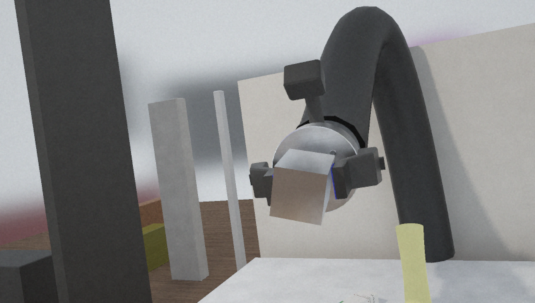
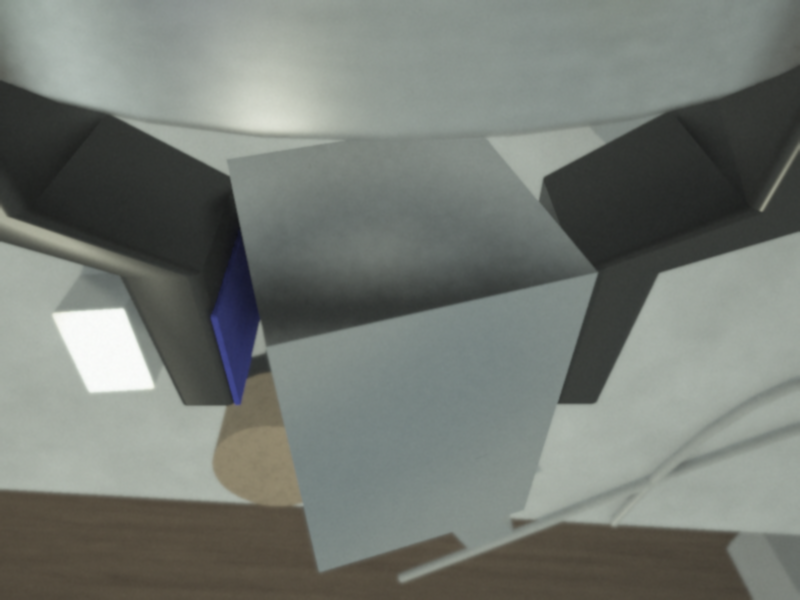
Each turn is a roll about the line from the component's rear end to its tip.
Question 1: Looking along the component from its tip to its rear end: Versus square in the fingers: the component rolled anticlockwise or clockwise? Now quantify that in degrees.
16.7° clockwise
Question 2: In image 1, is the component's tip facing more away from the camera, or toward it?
Toward
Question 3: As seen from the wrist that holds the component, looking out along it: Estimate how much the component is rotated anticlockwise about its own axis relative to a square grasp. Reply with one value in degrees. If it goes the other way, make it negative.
+16.7
